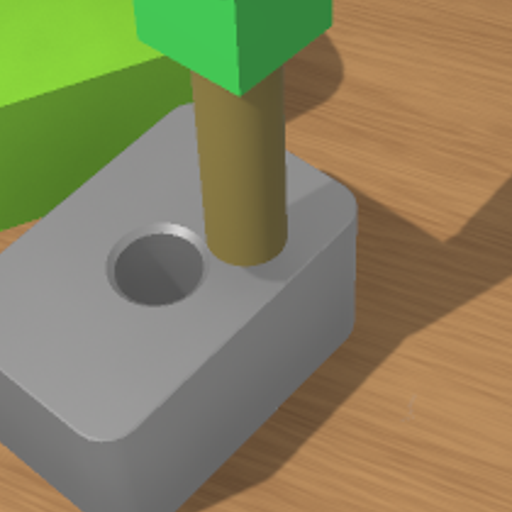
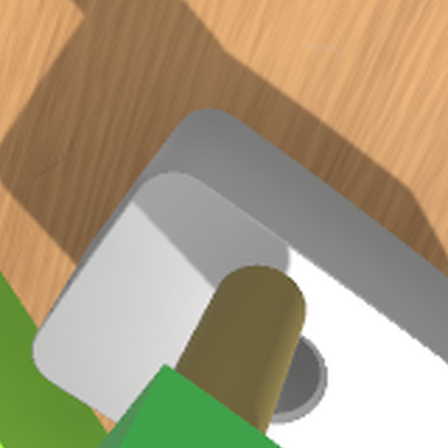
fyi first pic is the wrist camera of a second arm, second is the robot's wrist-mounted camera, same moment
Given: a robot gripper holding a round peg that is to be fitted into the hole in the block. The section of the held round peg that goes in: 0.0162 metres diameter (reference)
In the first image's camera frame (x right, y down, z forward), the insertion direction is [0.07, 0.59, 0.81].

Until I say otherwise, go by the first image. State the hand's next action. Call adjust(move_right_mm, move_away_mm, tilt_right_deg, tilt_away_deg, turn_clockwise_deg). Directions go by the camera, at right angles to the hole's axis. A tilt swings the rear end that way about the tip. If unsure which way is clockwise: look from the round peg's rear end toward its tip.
adjust(-18.3, 2.8, -1, -5, 0)
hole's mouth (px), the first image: x=158, y=264
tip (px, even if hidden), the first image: x=247, y=243
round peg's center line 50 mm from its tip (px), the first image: x=235, y=43
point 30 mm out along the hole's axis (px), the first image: x=141, y=166
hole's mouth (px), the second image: x=270, y=376
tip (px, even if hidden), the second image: x=261, y=303
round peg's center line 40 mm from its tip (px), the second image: x=209, y=423
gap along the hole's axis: 6.9 mm
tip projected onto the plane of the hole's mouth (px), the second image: x=265, y=286
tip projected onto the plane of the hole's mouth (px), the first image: x=248, y=263
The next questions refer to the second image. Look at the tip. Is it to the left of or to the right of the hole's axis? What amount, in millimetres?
left, 4.3 mm
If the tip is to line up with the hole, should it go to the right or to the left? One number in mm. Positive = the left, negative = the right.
-4.3
